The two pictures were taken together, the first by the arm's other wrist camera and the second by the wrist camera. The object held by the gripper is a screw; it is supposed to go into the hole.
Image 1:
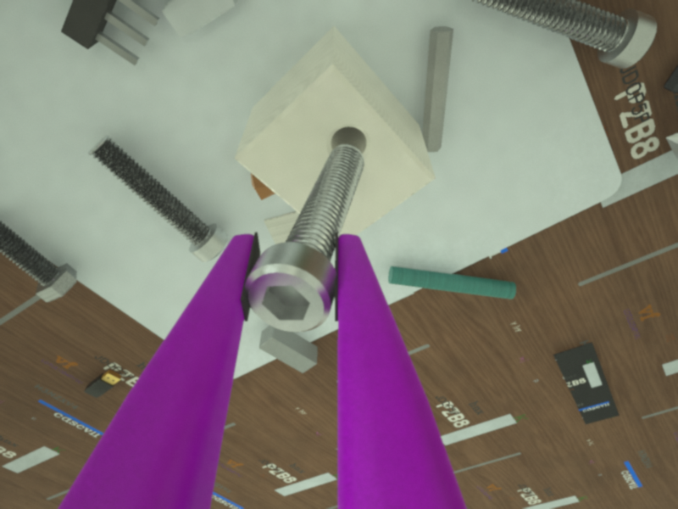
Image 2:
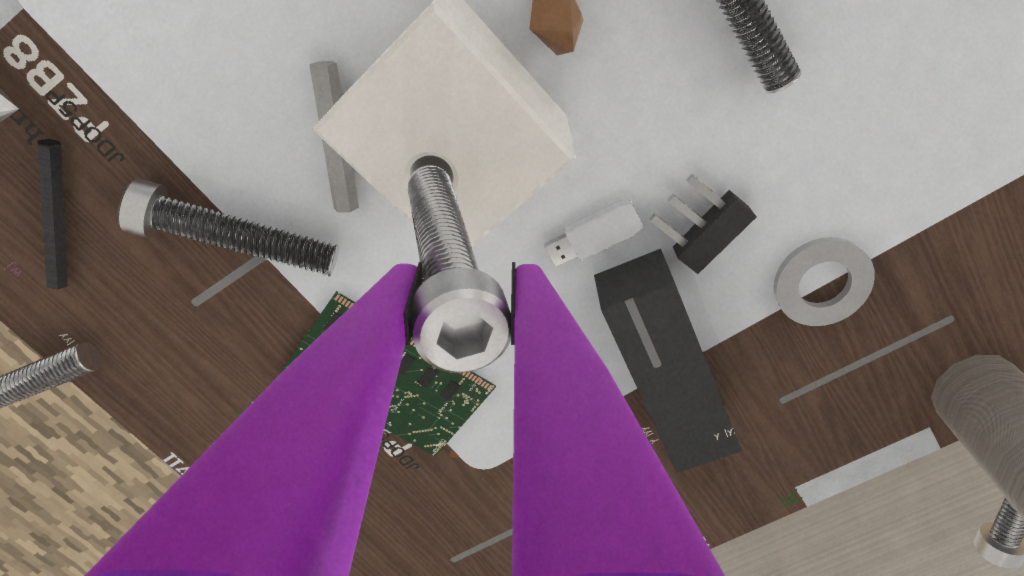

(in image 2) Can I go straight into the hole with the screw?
No. Tilt the screw's tail end 12° left, pivoting on its tip. Move the screw 1.6 mm to the far side. Then guide it straight in.
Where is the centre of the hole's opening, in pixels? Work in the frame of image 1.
[348, 145]
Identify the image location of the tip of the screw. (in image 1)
[347, 160]
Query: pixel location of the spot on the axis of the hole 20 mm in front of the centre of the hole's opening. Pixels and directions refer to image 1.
[349, 167]
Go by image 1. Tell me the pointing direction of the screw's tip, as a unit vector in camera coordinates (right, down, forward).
[0.20, -0.58, 0.79]
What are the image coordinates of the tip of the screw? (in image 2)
[429, 185]
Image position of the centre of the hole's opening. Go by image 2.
[430, 178]
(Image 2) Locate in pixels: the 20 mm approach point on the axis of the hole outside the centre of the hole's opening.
[424, 198]
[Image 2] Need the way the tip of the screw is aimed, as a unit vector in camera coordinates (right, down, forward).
[-0.19, -0.51, 0.84]
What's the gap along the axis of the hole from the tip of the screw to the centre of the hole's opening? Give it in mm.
11.4 mm
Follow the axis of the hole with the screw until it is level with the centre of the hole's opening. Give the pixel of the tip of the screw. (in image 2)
[433, 174]
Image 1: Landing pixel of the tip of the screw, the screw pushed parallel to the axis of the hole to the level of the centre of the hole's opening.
[346, 148]
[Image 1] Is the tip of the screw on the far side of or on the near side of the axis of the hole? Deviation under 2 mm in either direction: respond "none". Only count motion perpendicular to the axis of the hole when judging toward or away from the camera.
none
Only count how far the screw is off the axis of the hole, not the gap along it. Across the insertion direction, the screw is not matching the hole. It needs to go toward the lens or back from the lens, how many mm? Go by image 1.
Toward the lens, 1.4 mm.
